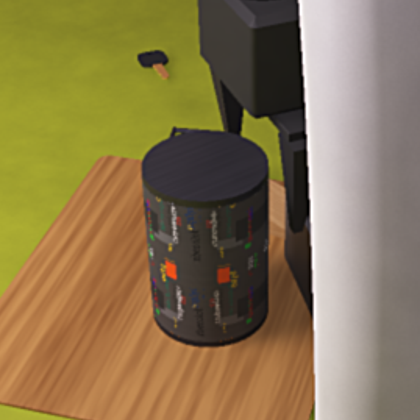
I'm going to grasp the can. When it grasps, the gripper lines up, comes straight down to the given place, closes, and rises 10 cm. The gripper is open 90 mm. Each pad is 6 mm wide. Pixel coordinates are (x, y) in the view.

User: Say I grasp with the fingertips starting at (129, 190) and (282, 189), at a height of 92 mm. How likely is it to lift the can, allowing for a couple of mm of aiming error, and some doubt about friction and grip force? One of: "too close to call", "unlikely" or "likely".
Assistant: likely
